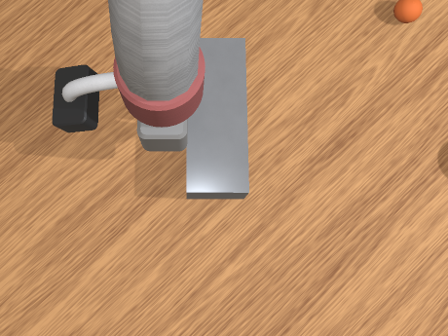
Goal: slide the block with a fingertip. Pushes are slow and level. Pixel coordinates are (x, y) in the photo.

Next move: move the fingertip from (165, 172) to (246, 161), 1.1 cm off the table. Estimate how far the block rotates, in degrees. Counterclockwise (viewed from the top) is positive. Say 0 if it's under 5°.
41
